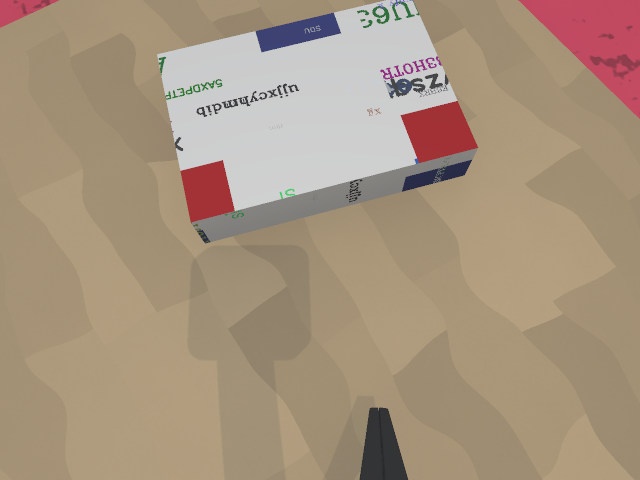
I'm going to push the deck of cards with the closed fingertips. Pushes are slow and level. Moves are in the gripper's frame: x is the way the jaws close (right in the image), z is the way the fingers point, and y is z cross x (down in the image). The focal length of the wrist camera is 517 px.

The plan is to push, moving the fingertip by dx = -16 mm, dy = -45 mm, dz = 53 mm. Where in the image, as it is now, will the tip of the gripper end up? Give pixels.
(320, 158)

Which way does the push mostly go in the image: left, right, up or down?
up

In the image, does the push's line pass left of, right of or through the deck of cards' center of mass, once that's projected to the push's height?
Through it

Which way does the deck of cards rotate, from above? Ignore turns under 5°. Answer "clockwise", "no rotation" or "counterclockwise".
no rotation

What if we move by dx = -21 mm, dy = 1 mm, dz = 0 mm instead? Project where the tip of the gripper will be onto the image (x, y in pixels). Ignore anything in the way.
(287, 414)
